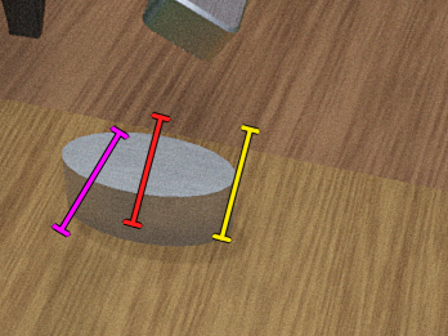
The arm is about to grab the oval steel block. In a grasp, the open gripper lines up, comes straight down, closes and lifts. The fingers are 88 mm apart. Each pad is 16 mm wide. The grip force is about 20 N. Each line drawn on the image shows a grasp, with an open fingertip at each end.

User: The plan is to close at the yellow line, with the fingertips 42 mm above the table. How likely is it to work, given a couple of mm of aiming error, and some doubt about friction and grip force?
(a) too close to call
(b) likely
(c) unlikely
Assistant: c
